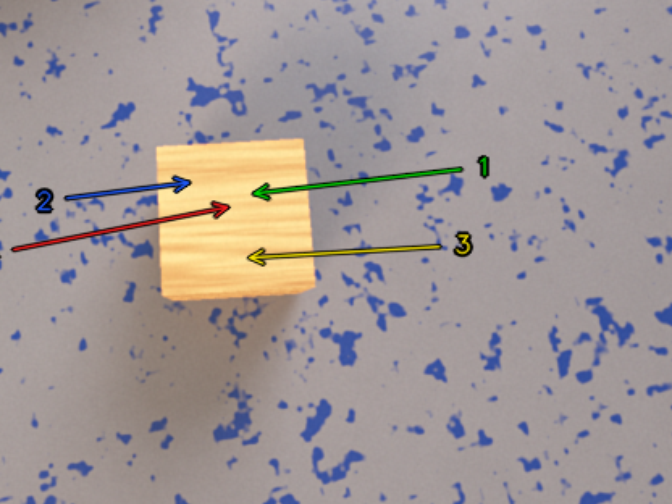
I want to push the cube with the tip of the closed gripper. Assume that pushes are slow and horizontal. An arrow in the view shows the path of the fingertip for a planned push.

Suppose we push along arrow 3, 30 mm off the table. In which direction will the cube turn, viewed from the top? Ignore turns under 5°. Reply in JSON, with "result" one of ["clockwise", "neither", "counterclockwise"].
{"result": "clockwise"}

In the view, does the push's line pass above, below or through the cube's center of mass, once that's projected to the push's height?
Below it

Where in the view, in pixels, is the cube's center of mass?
(233, 226)

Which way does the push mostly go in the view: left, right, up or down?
left

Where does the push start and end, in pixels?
From (439, 246) to (250, 257)
